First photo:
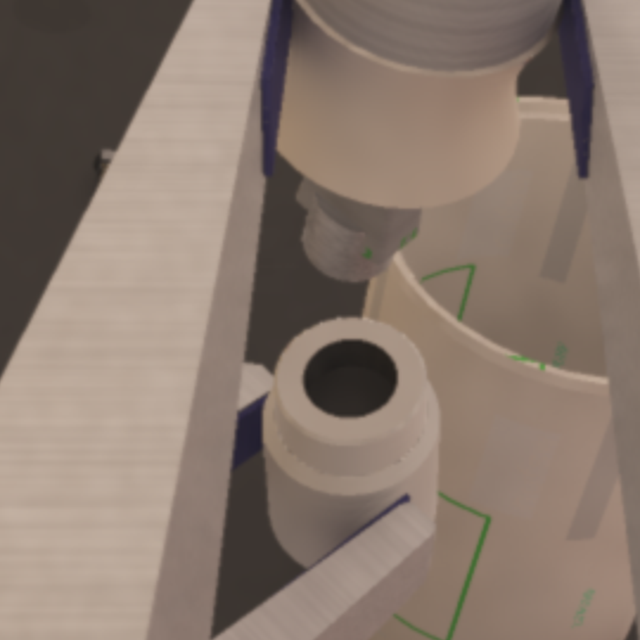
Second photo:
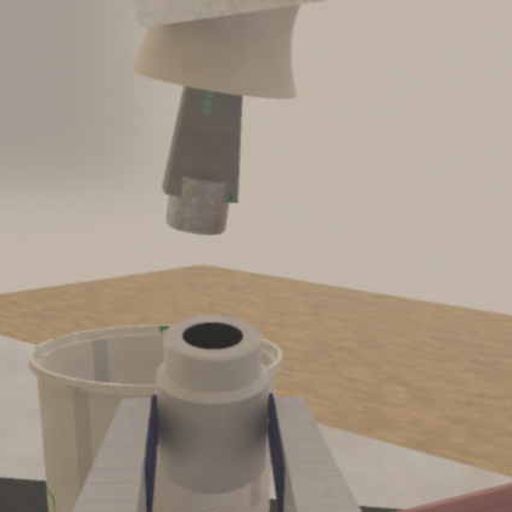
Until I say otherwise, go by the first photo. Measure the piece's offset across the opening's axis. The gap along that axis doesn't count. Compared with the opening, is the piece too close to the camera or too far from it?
Too far
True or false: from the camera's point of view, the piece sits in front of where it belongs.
False
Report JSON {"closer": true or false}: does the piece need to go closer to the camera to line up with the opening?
{"closer": true}
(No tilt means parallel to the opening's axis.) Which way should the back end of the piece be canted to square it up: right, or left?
It should be canted left.
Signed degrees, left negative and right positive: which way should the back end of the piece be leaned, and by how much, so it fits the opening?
-11°
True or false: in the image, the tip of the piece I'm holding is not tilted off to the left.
False
